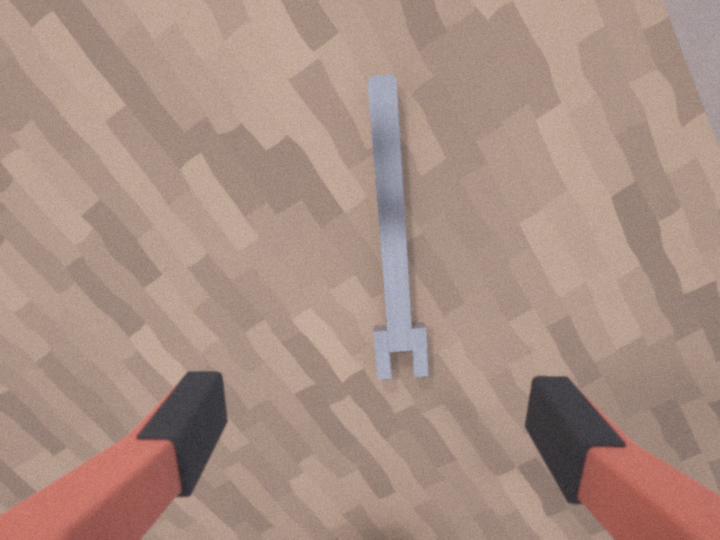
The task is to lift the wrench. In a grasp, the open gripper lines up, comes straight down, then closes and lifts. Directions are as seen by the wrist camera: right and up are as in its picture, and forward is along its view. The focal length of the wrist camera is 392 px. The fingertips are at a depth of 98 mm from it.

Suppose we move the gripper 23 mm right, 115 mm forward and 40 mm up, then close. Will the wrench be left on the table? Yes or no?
No

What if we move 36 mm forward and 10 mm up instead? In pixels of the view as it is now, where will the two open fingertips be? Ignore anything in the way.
(261, 333) and (482, 335)

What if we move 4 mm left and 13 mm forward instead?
(229, 382) and (494, 386)

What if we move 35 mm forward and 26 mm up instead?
(261, 287) and (483, 290)

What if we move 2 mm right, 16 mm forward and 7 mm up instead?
(253, 356) and (511, 359)

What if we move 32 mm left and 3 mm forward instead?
(107, 394) and (399, 398)

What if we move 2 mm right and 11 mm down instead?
(235, 441) and (536, 446)

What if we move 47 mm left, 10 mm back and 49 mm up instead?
(1, 192) and (336, 194)
